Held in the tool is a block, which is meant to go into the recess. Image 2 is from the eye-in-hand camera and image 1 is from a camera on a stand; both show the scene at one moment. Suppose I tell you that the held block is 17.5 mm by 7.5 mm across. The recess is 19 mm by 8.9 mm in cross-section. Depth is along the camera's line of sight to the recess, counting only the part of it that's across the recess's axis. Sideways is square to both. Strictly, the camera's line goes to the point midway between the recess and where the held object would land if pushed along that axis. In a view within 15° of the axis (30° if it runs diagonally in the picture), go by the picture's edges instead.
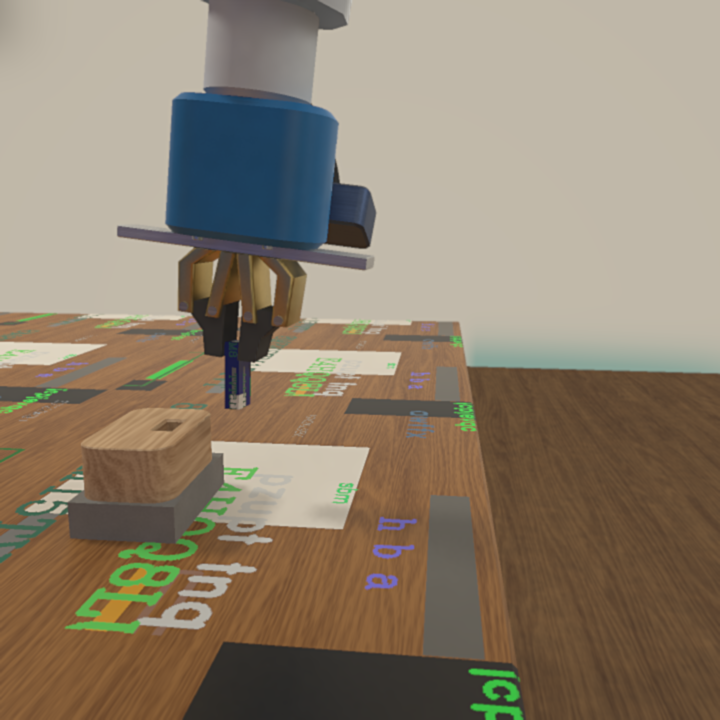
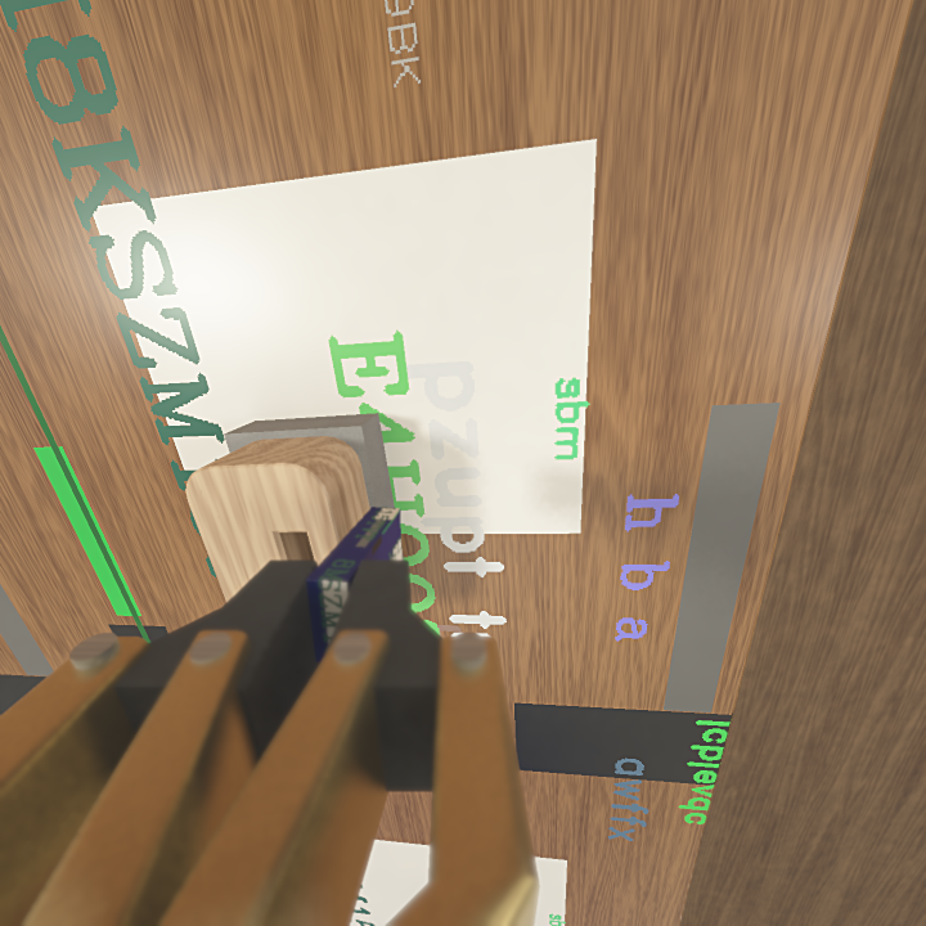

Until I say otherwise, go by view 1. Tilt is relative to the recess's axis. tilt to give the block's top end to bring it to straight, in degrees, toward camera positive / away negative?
+5°
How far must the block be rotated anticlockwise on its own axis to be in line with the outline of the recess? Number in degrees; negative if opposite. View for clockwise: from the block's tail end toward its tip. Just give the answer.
5
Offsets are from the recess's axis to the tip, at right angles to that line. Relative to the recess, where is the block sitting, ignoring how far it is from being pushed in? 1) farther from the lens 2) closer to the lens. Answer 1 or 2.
1
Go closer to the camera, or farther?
Closer.
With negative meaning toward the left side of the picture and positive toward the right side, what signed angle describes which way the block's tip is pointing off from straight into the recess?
-2°
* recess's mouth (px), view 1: (168, 424)
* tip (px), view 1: (237, 406)
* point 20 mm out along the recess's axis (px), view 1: (166, 386)
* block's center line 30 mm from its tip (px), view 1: (238, 348)
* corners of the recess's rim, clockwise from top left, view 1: (152, 429), (167, 419), (183, 420), (170, 430)
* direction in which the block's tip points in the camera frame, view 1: [-0.02, 1.00, 0.09]
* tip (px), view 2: (387, 538)
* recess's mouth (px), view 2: (298, 561)
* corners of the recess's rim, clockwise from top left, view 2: (276, 534), (304, 534), (319, 586), (292, 586)
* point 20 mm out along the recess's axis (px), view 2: (258, 608)
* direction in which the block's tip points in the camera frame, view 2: [0.12, -0.27, 0.96]
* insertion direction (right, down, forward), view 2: [0.11, -0.36, 0.92]
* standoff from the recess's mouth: 7.3 mm
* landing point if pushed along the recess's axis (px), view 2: (395, 524)
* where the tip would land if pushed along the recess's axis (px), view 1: (238, 420)
